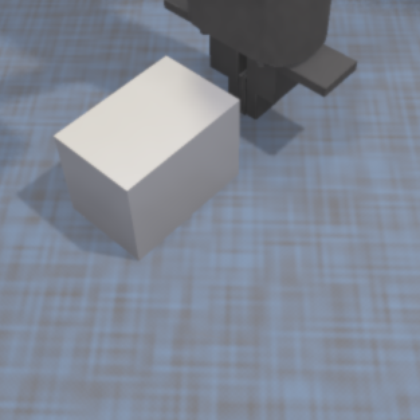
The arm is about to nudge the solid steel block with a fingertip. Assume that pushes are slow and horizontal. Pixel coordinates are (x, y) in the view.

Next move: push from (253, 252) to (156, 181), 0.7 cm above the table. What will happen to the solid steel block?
It slides along with almost no turn.
